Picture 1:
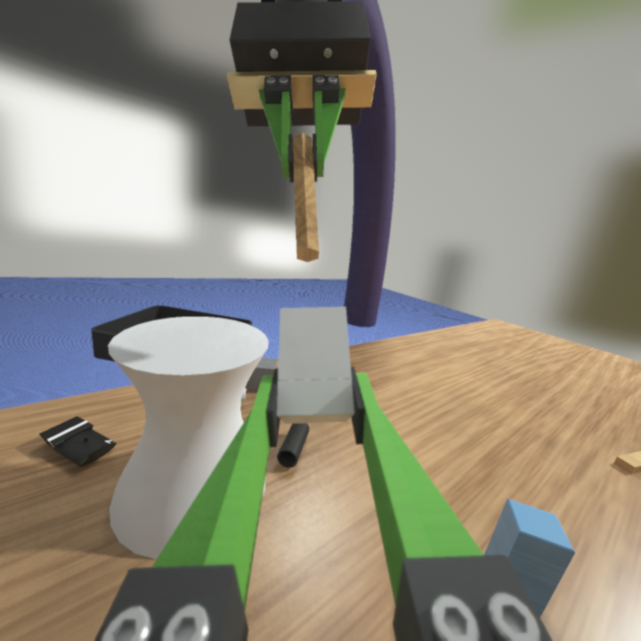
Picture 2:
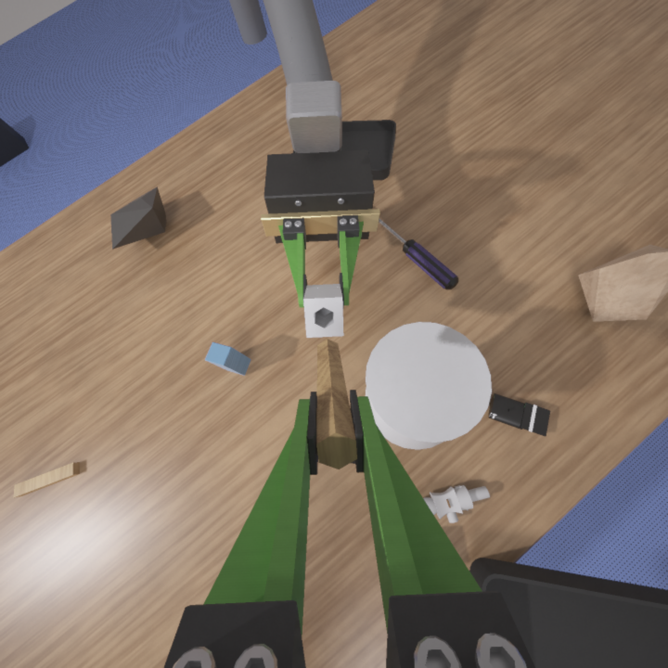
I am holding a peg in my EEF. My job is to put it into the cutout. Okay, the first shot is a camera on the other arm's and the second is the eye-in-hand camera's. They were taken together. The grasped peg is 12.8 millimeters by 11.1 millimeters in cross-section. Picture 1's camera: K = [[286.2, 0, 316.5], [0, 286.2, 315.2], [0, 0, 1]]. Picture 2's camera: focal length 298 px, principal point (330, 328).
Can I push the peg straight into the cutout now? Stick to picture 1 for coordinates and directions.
Not yet. Swing the peg's back end 4 degrees further from the camera, pivoting on its tip. Twist it 2 degrees clockwise, as seen from its back end. Shift the peg 2.0 mm to the right and 4.9 mm nearer to the camera. Then slide it straight in.
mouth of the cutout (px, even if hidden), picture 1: (313, 322)
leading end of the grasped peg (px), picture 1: (307, 255)
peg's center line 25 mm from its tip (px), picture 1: (305, 214)
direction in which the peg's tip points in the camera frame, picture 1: [0.05, 0.93, -0.37]
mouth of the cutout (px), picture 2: (324, 317)
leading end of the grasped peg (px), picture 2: (328, 349)
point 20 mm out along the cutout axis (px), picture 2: (323, 329)
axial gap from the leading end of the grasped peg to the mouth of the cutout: 38.4 mm
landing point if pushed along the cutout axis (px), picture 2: (327, 324)
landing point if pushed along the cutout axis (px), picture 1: (308, 326)

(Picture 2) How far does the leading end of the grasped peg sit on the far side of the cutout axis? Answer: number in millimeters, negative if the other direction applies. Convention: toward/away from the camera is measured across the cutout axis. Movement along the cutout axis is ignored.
+4.8
